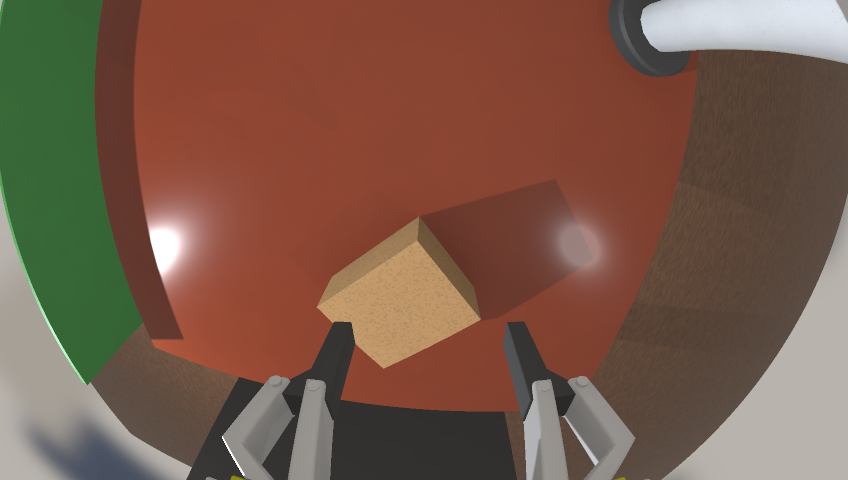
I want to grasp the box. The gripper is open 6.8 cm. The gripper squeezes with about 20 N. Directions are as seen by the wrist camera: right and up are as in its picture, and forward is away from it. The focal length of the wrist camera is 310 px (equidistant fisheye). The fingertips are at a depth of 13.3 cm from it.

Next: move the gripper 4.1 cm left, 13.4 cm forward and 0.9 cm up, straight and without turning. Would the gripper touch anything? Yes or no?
Yes

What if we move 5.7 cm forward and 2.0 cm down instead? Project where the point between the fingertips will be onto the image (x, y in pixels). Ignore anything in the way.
(427, 338)

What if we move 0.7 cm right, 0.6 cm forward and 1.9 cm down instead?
(443, 368)

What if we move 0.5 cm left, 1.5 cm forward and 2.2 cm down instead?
(418, 367)

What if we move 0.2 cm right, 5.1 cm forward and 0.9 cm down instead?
(431, 323)
